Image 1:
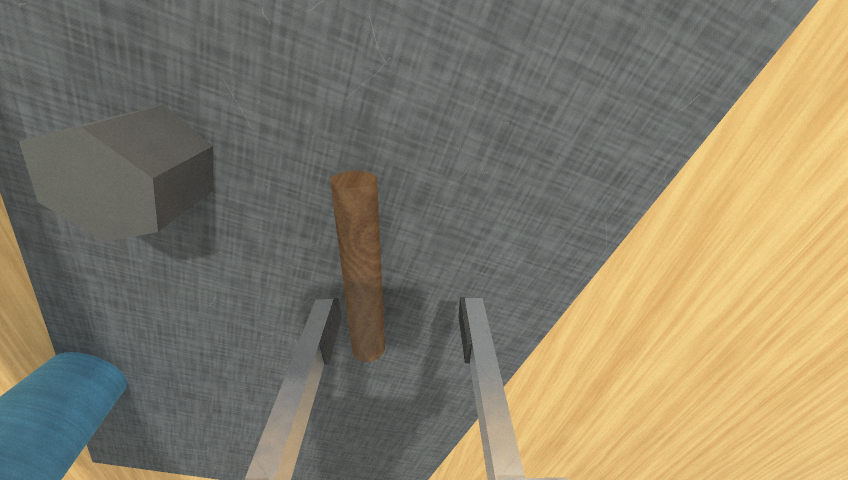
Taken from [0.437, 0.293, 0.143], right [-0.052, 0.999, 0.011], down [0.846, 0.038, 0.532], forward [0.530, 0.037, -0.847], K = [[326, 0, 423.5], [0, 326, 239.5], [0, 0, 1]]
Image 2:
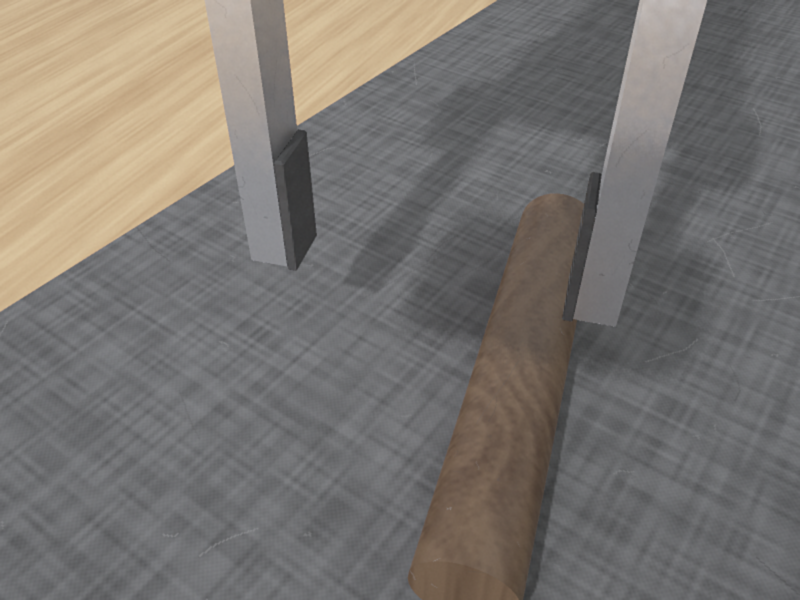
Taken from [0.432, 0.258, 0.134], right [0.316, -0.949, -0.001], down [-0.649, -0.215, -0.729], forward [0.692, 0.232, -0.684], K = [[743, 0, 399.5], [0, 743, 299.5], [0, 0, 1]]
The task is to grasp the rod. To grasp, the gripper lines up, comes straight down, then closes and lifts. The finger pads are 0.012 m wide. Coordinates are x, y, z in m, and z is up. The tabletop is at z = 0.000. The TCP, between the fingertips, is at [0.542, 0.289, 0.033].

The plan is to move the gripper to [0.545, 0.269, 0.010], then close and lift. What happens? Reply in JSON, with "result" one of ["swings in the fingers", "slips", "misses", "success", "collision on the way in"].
{"result": "success"}

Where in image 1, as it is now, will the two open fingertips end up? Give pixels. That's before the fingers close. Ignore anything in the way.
[312, 278] and [416, 277]
